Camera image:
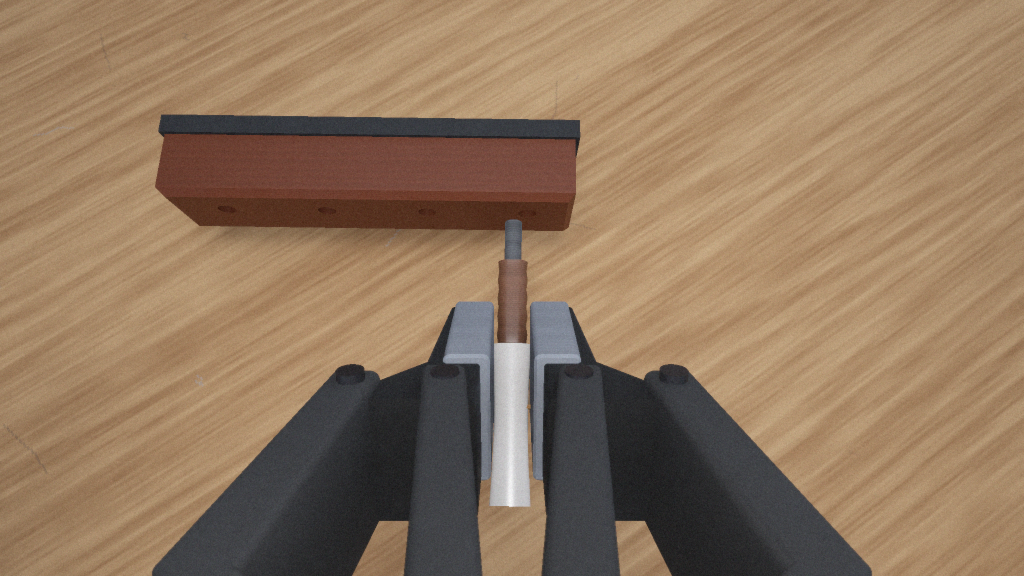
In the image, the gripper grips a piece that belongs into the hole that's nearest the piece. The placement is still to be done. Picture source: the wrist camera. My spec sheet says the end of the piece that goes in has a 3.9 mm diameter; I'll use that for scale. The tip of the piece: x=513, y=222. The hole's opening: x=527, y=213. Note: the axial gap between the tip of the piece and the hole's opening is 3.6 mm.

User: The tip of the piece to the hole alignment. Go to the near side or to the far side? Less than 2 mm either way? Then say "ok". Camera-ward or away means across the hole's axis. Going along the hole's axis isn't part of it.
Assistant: Far side
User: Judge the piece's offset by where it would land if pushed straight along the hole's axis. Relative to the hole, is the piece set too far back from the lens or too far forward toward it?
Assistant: Too far forward toward the lens, 3.3 mm.
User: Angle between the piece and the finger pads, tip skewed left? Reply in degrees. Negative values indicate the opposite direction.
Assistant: -1
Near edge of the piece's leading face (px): x=513, y=219
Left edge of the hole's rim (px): x=518, y=213
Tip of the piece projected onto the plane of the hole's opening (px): x=513, y=207
